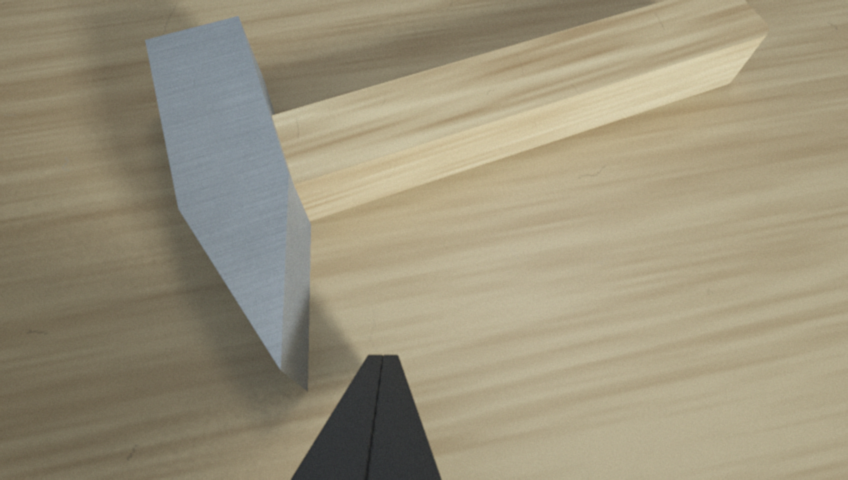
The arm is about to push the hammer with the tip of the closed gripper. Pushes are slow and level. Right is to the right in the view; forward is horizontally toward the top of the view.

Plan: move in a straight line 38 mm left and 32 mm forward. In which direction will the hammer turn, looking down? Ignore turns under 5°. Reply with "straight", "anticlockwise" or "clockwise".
clockwise
